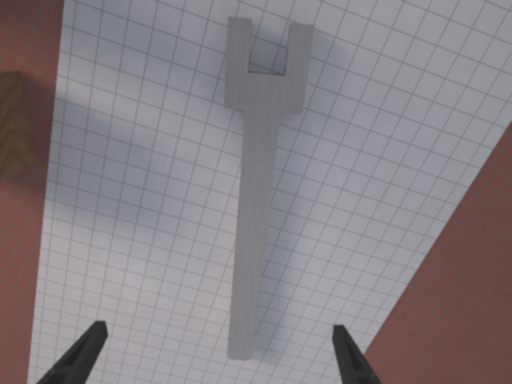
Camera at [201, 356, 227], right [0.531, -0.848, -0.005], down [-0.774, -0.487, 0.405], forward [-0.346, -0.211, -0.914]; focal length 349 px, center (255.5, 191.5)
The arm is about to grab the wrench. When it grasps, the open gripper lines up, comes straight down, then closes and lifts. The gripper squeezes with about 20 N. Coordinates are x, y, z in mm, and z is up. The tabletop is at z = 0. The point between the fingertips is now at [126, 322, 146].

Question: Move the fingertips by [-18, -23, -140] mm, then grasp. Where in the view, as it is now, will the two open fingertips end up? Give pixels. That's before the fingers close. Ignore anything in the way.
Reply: [205, 206] and [303, 207]

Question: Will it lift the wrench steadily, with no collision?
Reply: Yes

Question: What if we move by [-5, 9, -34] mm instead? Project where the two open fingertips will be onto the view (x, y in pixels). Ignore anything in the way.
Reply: [114, 261] and [289, 264]

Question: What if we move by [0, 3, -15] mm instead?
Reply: [116, 290] and [316, 293]

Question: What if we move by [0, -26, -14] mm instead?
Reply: [190, 326] and [382, 329]

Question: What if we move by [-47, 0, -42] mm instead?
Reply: [103, 324] and [252, 327]
